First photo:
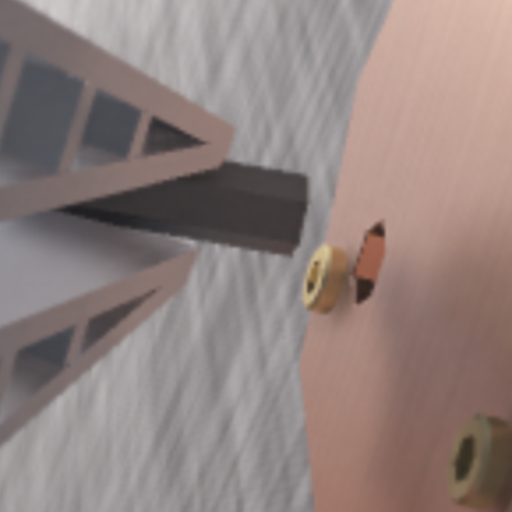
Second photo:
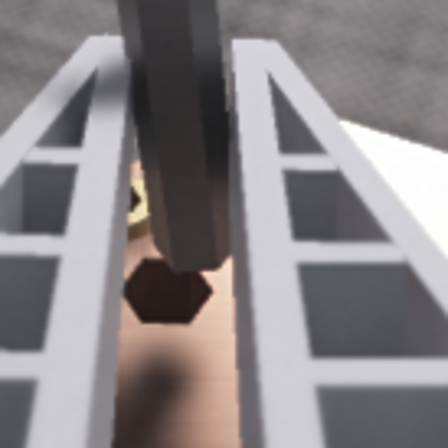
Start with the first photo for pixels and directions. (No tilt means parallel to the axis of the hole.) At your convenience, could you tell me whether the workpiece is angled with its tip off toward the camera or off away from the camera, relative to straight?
Toward
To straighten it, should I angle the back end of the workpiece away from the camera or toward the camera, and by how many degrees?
Toward the camera, 7 degrees
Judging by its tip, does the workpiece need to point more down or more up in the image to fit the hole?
down
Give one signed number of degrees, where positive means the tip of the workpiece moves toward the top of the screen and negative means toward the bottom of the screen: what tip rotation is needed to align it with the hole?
-5
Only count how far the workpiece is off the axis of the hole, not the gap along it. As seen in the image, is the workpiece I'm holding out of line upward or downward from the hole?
upward
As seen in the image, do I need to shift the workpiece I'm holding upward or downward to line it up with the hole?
downward
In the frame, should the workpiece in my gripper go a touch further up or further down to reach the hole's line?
down
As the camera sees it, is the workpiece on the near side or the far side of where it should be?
the near side
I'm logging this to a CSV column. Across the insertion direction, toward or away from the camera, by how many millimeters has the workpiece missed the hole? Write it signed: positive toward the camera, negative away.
1
